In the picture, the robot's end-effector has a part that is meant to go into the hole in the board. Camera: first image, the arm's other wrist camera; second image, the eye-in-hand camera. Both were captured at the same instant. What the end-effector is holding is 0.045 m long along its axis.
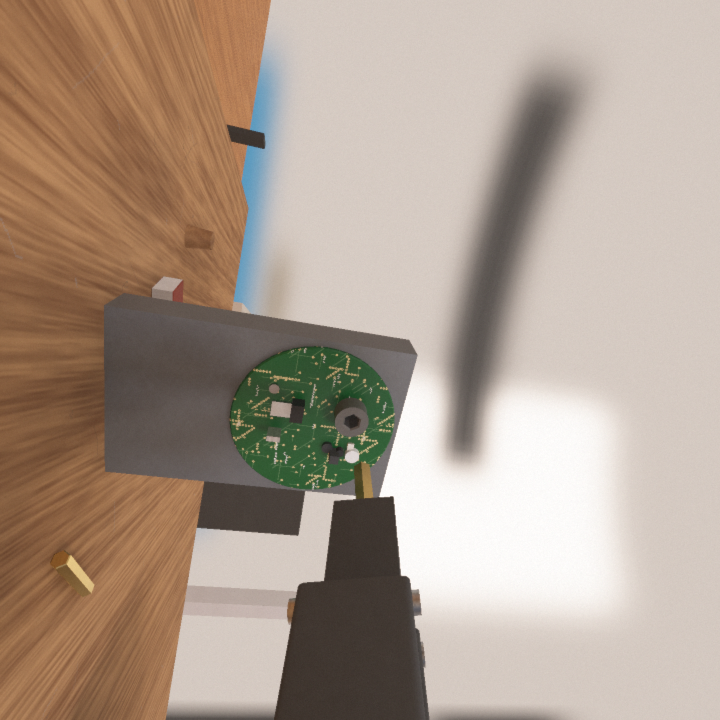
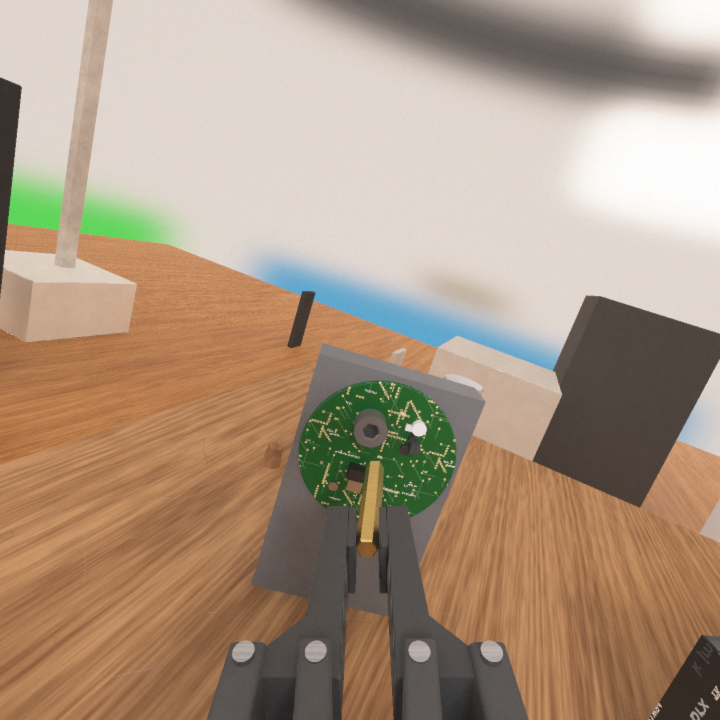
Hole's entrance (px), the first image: (351, 422)
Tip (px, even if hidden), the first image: (362, 468)
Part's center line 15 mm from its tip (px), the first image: (363, 490)
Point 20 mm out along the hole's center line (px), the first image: (355, 446)
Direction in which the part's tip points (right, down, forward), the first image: [-0.06, -0.28, 0.96]
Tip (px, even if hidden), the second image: (375, 467)
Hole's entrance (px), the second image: (370, 432)
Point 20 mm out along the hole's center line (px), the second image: (372, 452)
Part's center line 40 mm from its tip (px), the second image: (367, 537)
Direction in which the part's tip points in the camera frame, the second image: [0.07, -0.30, 0.95]
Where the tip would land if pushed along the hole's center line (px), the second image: (371, 429)
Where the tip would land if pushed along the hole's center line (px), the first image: (355, 422)
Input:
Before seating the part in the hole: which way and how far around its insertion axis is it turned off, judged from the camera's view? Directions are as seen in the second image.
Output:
counterclockwise 18°
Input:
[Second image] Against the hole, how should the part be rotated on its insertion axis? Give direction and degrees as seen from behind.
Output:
Clockwise 18°
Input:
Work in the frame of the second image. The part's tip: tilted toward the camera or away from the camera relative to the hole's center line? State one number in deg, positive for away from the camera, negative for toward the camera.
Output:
-2
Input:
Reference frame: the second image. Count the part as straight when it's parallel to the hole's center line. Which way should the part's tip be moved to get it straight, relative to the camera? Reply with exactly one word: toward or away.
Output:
away
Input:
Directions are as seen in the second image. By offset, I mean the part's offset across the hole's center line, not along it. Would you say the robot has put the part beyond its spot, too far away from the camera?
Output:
No
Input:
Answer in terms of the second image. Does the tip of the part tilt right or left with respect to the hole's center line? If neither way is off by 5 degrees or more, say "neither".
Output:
Right
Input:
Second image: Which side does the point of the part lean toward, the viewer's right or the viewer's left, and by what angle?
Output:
The viewer's right, 6°
